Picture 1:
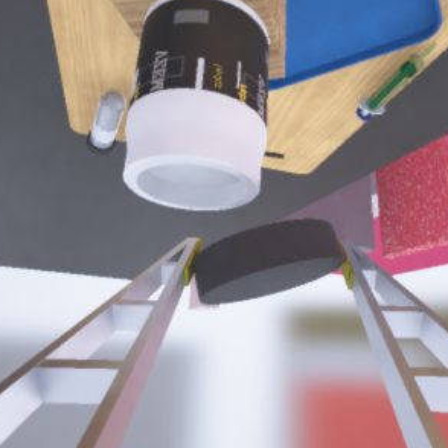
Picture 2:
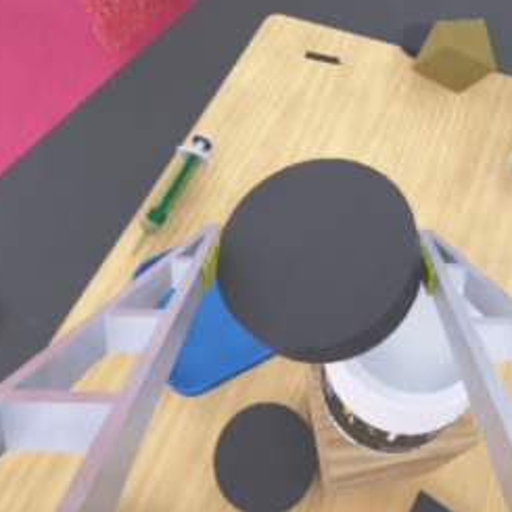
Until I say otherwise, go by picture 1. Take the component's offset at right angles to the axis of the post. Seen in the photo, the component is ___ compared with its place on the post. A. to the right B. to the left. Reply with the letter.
A
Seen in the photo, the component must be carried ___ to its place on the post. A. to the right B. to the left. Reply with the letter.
B
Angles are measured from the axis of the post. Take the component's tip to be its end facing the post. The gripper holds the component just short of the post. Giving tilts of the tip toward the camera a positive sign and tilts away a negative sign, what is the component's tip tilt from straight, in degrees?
-2°
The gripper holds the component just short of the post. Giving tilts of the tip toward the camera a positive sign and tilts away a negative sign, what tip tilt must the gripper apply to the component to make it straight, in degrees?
+2°
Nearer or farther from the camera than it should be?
farther
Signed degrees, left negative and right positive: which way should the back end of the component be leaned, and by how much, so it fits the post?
-16°
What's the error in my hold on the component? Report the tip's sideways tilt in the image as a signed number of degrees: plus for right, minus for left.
-16°
